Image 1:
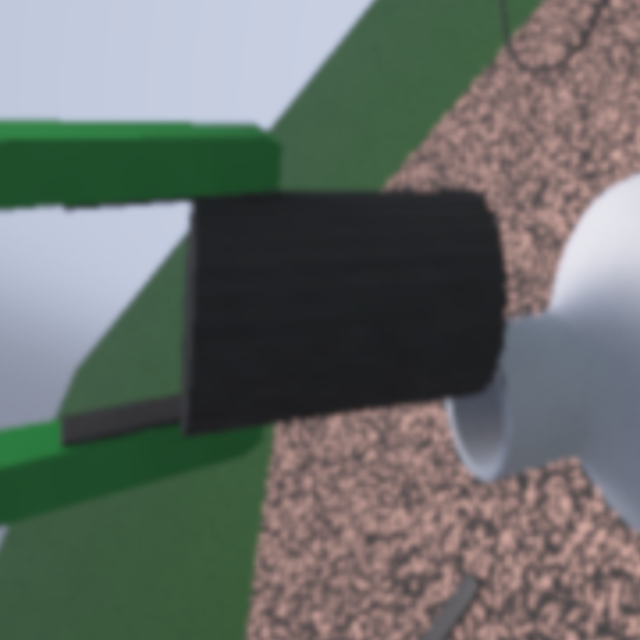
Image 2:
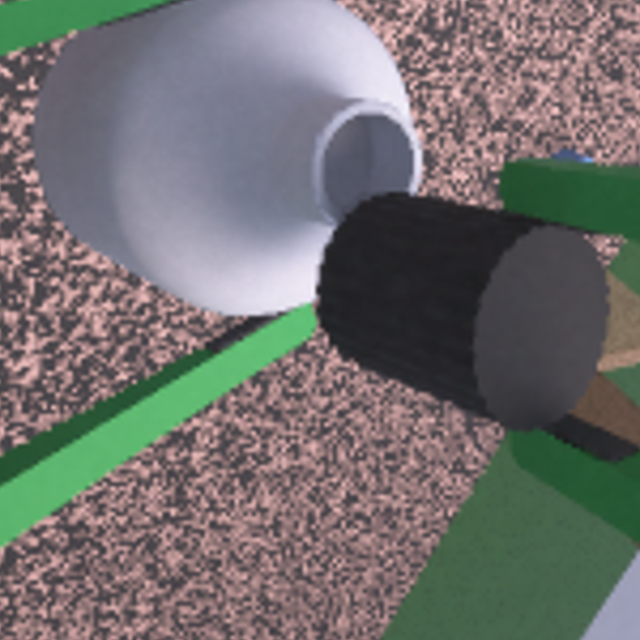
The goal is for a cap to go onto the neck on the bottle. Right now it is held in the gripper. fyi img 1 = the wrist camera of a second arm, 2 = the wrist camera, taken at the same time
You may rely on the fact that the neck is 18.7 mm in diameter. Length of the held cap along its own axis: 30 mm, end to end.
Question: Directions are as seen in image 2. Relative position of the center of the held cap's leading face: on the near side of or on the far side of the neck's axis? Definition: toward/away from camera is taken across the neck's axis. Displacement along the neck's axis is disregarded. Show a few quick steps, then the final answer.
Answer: Image 2: leading end at (386, 277), neck at (369, 166)
Image 1: leading end at (470, 289), neck at (473, 403)
Let g be the gap along the axis, d the offset away from image 2's camera, and s the offset downward in image 2
s ≈ 14.0 mm
In image 2 it looks 5.4 mm out along the axis: 0.54 g + 0.84 d - 0.08 s = 5.4
In image 1 it looks -1.7 mm out along the axis: 0.92 g + 0.2 d - 0.34 s = -1.7
Solving: g = 1.9 mm, d = 6.5 mm
=> far side
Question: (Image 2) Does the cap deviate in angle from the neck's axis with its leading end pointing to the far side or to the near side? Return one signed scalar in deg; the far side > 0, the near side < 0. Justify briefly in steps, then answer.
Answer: If it were straight, the cap would be seen about 35° from end-on
It's seen about 41° from end-on
Its back end leans 41 - 35 = 6° to the far side, so its leading end points to the near side
=> -6
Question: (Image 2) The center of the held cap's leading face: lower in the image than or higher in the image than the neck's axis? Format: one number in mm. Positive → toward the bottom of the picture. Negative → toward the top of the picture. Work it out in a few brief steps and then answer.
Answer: Leading end at (386, 277), neck at (369, 166)
Gap along the axis ≈ 1.9 mm
Pushed straight on, it lands at (378, 275)
Its miss has a component of 101.8 px toward the bottom of the picture
Scale that way ≈ 7.25 px/mm
Offset = 101.8 / 7.25 = 14.0 mm
=> +14.0
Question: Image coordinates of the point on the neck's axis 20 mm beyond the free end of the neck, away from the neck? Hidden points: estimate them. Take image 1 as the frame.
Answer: (306, 442)
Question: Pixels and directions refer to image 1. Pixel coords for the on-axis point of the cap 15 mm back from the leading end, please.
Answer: (340, 299)
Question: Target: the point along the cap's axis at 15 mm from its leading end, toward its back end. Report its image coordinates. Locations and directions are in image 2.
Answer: (459, 300)
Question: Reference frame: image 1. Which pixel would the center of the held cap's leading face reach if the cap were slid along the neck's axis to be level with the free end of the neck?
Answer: (485, 287)
